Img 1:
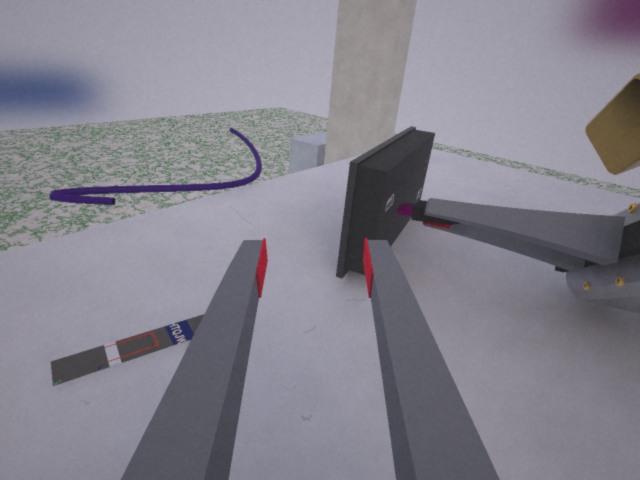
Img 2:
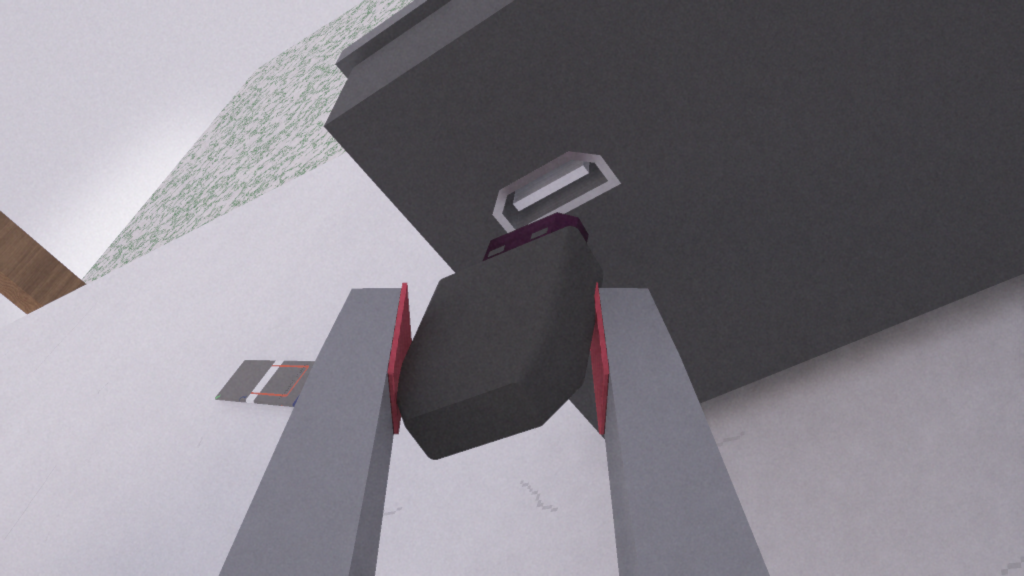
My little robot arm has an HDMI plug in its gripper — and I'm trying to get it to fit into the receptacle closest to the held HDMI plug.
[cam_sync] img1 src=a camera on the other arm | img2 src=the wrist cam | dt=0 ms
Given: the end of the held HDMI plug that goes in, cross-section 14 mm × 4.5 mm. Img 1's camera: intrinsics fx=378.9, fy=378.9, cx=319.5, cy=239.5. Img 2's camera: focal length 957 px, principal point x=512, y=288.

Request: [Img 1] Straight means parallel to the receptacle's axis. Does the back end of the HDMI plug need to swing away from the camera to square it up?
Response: Yes

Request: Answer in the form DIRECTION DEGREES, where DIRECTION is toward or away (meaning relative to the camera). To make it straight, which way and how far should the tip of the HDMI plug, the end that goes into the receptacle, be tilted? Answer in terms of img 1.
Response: toward 3.6

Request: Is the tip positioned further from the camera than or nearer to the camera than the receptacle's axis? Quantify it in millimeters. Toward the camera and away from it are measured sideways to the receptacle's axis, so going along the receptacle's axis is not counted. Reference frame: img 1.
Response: Nearer, 2 mm

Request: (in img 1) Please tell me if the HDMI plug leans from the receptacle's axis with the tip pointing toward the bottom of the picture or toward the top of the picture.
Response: Down

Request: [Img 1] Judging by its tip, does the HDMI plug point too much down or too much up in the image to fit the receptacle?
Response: down

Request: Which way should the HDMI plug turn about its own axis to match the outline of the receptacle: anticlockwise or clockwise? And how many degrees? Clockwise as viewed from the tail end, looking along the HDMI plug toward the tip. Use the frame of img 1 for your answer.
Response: Anticlockwise, 4.6°

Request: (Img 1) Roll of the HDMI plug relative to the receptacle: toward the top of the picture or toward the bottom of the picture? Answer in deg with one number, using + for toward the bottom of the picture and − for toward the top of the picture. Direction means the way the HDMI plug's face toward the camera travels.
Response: -4.6
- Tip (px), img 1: x=400, y=207
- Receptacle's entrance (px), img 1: x=390, y=202
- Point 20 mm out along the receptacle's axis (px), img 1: x=422, y=209
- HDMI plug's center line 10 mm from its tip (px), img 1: x=417, y=209
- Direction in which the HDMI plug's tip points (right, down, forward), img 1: [-0.89, -0.17, 0.42]
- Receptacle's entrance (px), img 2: x=549, y=192
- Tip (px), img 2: x=532, y=239
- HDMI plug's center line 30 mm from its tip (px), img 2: x=484, y=387
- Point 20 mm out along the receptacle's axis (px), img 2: x=539, y=286
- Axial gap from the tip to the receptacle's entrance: 8 mm
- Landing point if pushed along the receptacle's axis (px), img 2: x=536, y=206
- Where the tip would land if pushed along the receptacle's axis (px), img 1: x=388, y=204

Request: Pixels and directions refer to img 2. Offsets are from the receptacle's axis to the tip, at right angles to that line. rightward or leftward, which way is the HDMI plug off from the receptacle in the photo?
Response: leftward

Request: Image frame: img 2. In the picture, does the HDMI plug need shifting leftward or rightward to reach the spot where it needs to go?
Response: It needs shifting rightward.

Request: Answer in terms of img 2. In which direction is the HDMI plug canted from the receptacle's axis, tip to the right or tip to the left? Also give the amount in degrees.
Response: Right, 5.4°

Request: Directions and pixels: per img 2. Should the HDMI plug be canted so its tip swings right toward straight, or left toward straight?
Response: Left
